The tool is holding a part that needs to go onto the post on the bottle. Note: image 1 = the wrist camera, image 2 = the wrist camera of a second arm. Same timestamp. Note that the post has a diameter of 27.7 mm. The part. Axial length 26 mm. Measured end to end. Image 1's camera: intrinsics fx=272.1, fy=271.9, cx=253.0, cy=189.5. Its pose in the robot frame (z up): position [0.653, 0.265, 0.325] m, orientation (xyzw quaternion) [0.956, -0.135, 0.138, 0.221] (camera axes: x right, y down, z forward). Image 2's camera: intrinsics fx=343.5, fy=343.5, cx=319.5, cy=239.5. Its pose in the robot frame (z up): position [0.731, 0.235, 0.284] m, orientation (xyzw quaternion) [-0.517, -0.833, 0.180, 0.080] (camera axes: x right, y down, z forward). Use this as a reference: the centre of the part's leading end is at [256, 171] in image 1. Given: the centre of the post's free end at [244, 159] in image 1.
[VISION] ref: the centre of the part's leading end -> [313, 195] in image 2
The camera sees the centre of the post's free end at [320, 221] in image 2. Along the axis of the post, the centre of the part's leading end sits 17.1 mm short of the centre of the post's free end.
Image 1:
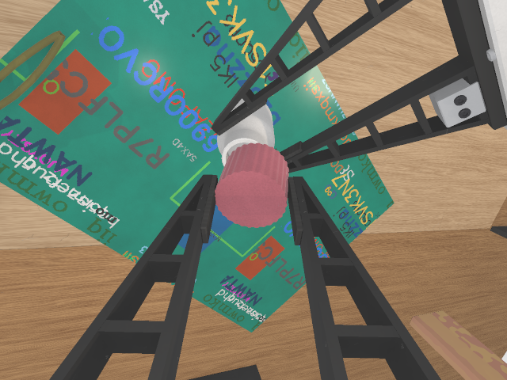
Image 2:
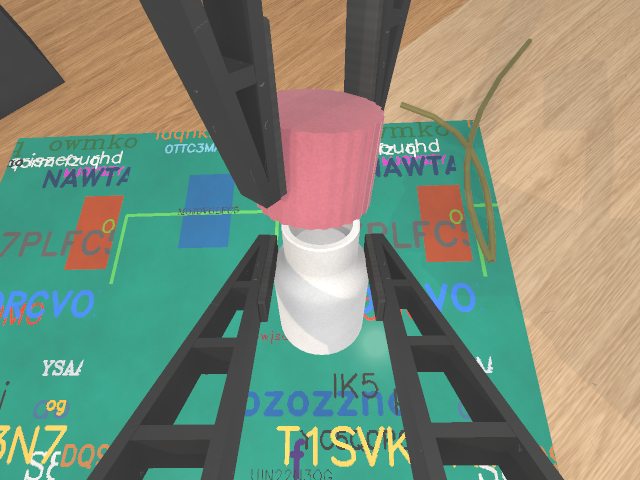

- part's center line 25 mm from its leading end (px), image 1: [250, 200]
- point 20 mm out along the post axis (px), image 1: [243, 178]
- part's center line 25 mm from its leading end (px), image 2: [316, 111]
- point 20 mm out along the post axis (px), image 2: [320, 173]
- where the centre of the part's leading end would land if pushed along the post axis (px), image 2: [314, 236]
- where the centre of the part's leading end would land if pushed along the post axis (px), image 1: [256, 155]
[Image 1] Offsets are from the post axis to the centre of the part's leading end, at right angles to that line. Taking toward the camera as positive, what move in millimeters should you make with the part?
-3 mm
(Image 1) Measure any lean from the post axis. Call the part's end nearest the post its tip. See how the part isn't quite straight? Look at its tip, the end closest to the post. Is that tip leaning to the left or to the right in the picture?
Right
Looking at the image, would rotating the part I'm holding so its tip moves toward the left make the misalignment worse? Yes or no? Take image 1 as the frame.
No
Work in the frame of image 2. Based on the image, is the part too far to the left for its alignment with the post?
Yes
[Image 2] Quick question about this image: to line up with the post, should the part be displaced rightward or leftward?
It should be displaced rightward.
